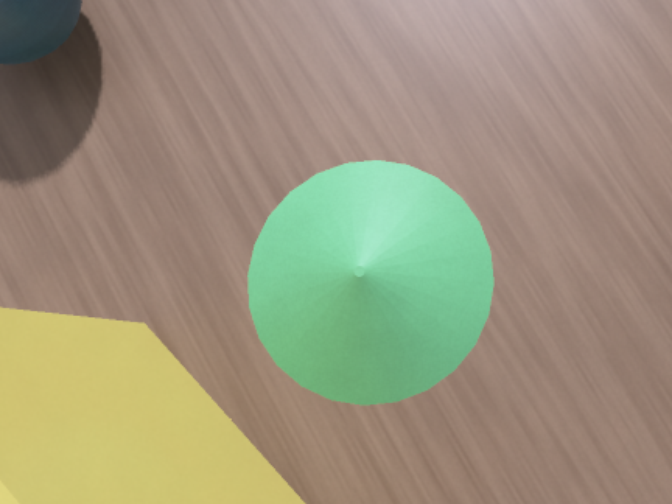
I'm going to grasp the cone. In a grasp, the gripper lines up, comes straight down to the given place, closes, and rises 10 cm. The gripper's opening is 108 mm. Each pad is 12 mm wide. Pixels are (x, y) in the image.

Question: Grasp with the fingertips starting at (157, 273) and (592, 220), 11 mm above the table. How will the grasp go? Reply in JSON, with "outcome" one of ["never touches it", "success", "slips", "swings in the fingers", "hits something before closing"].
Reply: {"outcome": "slips"}
